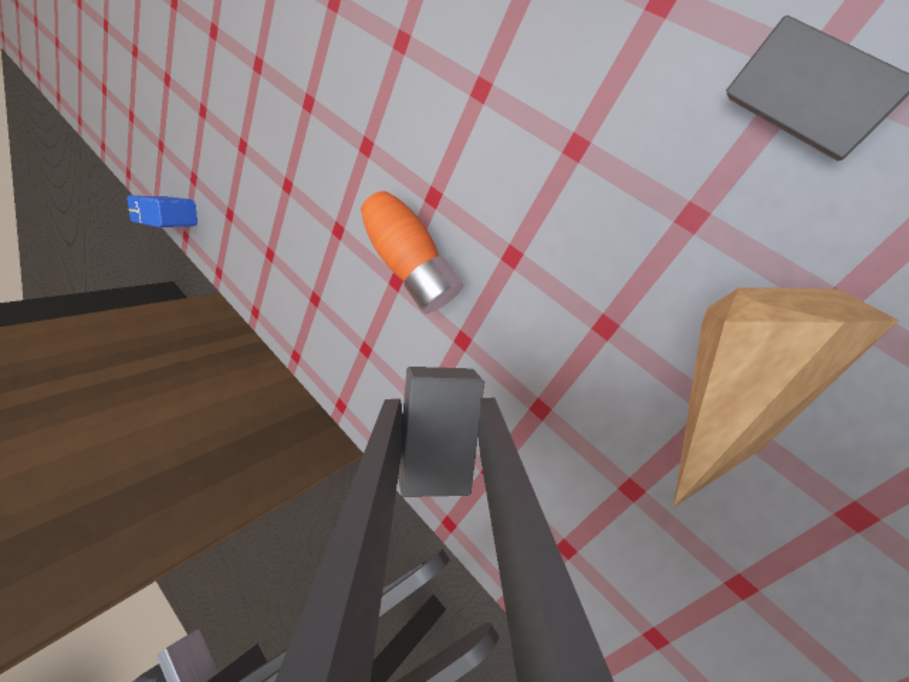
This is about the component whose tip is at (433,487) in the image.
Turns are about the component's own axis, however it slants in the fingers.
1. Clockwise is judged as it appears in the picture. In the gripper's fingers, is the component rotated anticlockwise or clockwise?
anticlockwise
